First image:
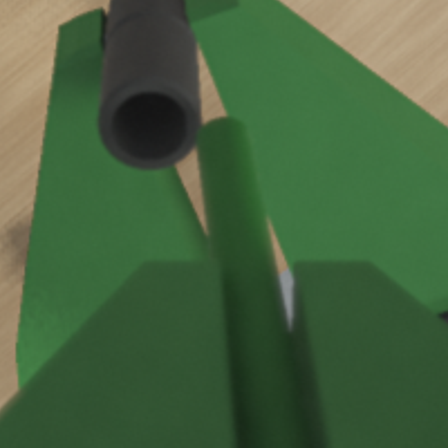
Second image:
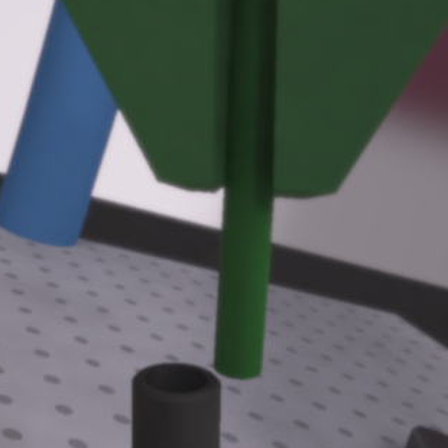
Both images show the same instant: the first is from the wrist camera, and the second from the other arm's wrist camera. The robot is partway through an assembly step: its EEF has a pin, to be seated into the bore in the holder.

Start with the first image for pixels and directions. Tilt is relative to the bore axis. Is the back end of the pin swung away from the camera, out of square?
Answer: Yes
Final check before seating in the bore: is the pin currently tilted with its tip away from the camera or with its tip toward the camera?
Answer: It is tilted with its tip 3° toward the camera.
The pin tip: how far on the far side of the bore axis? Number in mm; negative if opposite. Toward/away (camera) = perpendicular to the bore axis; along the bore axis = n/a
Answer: 0
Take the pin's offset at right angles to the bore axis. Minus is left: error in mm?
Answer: 6 mm
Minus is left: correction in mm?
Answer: -6 mm
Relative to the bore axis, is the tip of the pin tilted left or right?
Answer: left
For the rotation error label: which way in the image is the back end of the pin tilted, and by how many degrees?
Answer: Right, 3°
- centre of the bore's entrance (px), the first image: (149, 126)
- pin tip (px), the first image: (223, 141)
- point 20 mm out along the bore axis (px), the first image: (147, 276)
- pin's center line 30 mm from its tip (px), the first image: (271, 430)
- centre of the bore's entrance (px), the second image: (176, 378)
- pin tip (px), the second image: (237, 368)
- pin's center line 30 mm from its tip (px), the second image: (257, 56)
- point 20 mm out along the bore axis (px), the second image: (178, 181)
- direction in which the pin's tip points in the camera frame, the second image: [-0.02, 0.98, 0.22]
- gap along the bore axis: 2 mm
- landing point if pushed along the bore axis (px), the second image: (236, 388)
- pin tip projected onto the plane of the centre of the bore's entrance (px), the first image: (222, 127)
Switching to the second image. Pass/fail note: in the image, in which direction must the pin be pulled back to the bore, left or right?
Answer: Left
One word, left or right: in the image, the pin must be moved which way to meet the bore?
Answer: left
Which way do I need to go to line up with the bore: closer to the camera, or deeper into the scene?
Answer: Deeper into the scene.
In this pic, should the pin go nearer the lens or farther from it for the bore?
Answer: Farther
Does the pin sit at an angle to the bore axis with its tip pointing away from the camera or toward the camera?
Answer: away
